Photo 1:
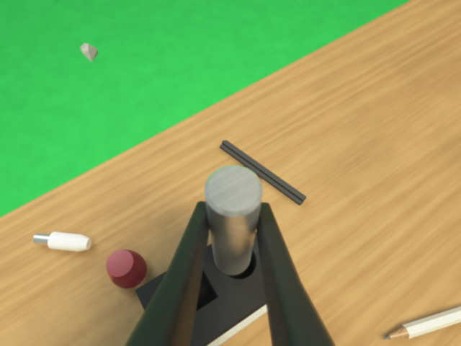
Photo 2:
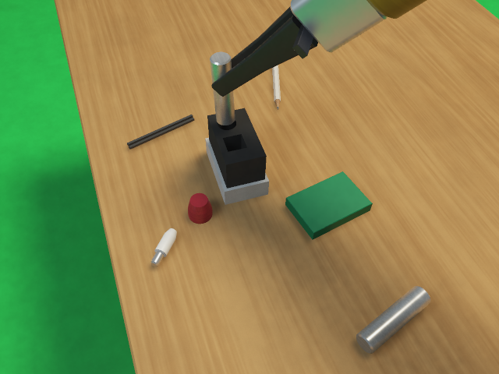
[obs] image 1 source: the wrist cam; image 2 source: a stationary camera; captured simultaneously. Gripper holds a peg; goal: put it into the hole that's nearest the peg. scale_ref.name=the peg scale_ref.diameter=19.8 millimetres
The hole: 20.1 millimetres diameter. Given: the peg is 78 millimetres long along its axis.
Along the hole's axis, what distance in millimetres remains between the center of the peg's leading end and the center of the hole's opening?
9 mm

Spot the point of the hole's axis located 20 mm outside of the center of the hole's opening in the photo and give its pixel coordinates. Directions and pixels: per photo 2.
[226, 109]

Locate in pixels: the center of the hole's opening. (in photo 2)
[226, 123]

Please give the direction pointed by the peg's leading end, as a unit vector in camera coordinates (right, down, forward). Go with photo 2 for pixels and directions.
[0.03, 0.64, 0.77]

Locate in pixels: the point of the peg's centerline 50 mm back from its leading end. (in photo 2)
[222, 81]

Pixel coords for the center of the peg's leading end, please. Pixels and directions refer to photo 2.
[225, 119]

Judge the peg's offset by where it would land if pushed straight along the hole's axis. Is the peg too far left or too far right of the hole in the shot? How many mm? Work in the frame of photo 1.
Left, 4 mm

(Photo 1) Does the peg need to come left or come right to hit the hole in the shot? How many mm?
Right, 4 mm

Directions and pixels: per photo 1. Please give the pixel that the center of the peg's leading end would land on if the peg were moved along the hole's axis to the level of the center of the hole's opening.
[232, 261]

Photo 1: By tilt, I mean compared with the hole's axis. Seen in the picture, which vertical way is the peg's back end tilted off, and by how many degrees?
Up, 2°

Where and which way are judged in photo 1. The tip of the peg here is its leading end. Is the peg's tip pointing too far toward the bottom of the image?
Yes

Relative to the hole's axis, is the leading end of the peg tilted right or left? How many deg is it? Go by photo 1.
0°

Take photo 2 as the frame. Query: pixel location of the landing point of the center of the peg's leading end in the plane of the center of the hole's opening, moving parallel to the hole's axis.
[225, 125]

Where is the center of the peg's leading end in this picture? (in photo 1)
[232, 257]

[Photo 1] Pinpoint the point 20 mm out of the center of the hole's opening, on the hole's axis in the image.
[239, 251]

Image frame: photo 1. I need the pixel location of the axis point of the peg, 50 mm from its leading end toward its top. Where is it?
[233, 220]

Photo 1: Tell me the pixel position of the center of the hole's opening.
[238, 261]
